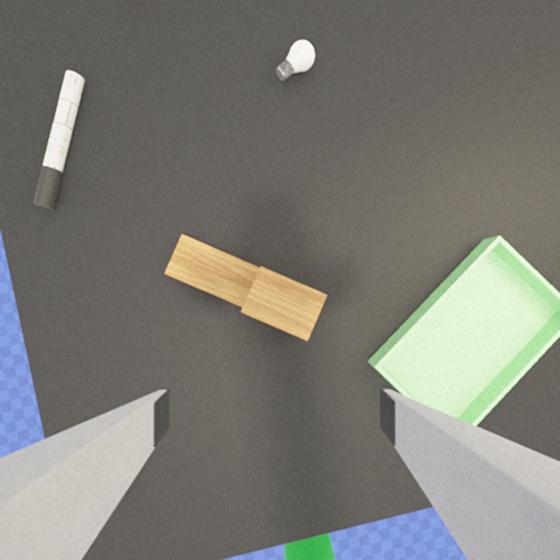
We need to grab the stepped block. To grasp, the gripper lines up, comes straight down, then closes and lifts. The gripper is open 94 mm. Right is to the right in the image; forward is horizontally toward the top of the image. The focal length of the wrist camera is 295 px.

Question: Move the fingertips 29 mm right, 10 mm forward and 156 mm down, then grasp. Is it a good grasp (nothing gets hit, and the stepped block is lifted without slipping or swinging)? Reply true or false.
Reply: false

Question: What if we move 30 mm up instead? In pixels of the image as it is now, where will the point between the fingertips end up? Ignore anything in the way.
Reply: (275, 443)

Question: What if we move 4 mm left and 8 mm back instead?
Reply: (266, 425)

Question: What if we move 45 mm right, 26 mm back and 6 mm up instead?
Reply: (380, 476)

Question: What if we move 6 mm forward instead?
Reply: (274, 394)
